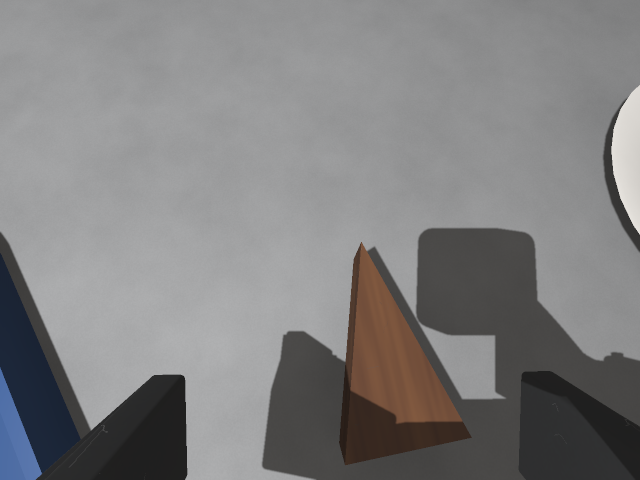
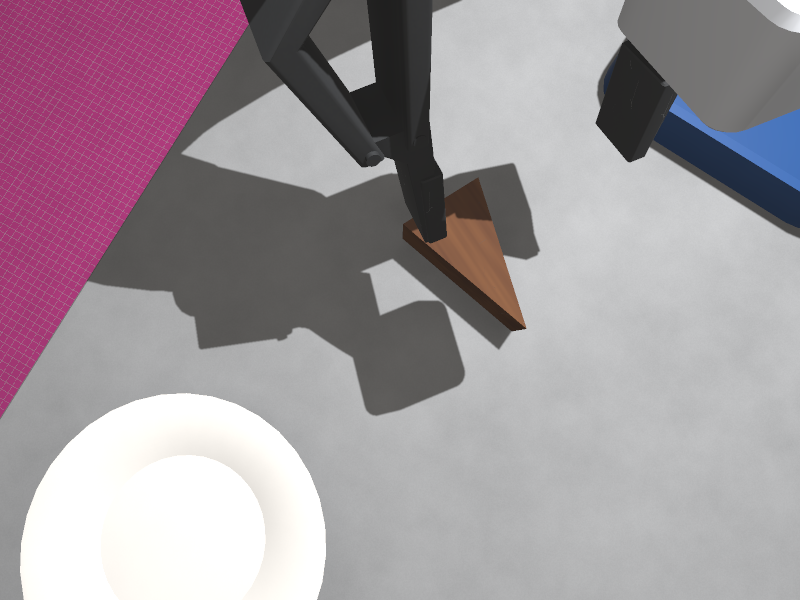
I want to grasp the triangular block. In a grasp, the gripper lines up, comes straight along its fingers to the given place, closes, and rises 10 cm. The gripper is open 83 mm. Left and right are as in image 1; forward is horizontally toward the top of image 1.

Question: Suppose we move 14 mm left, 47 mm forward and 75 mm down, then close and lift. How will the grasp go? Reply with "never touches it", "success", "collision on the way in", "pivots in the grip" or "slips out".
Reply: collision on the way in
